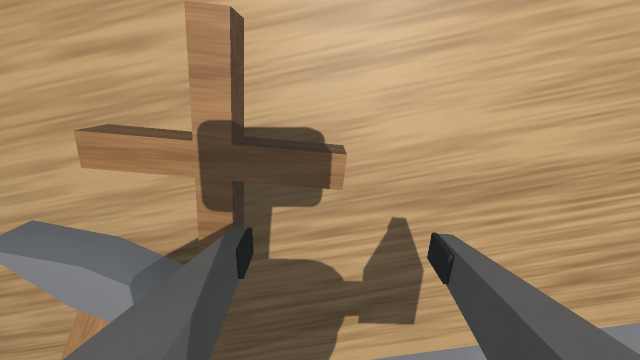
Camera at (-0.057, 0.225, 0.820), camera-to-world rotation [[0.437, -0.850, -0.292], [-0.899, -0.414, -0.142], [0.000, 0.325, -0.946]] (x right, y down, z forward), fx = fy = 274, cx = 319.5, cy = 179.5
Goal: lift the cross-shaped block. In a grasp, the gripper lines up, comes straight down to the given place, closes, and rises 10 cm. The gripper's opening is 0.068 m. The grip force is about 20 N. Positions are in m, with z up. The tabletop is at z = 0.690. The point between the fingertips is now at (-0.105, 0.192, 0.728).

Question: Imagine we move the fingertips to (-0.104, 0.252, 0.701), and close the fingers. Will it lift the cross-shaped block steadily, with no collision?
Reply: No.

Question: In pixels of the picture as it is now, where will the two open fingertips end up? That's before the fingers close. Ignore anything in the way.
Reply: (142, 155) and (295, 159)

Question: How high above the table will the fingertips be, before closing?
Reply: 0.011 m

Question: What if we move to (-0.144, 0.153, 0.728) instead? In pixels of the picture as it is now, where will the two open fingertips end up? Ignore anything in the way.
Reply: (303, 342) and (454, 346)
